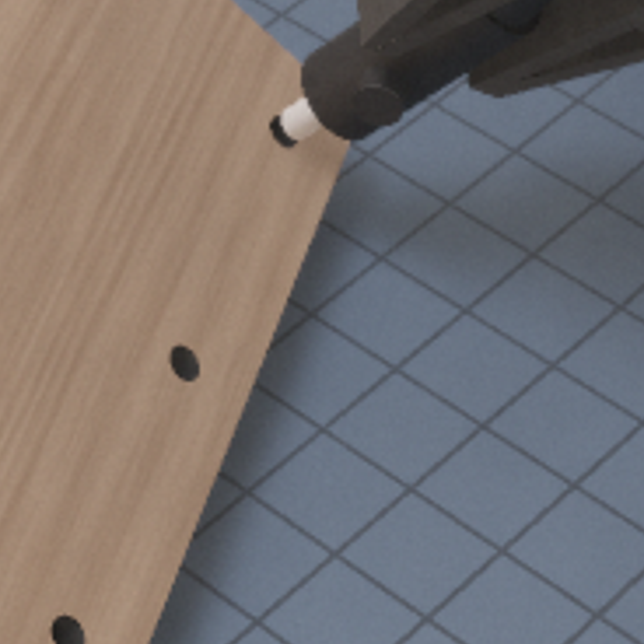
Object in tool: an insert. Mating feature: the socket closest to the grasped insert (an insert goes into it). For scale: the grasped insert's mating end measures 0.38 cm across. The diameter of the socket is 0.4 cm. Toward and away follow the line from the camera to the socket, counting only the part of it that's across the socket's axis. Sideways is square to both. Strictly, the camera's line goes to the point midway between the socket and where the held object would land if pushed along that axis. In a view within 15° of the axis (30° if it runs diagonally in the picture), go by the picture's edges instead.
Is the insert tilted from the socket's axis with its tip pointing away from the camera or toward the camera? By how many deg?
0 deg

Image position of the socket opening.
[283, 132]

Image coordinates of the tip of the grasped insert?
[293, 125]

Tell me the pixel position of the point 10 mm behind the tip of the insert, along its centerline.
[355, 84]

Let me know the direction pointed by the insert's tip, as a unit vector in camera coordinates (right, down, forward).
[-0.58, 0.34, 0.74]

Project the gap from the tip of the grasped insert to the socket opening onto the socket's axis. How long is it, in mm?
1.7 mm

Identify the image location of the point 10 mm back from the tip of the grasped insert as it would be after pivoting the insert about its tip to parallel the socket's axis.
[355, 84]

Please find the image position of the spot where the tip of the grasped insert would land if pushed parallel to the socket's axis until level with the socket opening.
[283, 132]
